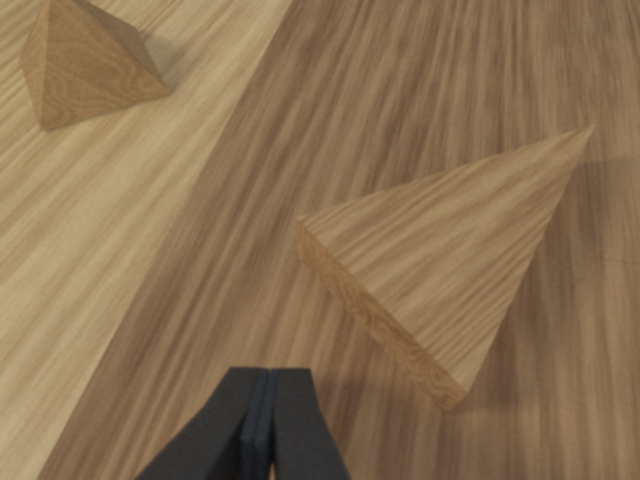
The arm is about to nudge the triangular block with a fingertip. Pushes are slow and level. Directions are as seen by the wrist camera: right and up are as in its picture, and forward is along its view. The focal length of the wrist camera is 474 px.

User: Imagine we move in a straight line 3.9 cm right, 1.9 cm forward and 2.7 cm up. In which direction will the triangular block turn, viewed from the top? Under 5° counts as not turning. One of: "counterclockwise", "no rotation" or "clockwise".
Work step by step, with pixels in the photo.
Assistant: The push goes from (270, 391) to (407, 280).
In the photo, it goes mostly right.
The center of mass is at (451, 247).
The push's line passes through the center of mass.
Pushing right, through the center of mass, slides it with almost no turn.
Answer: no rotation
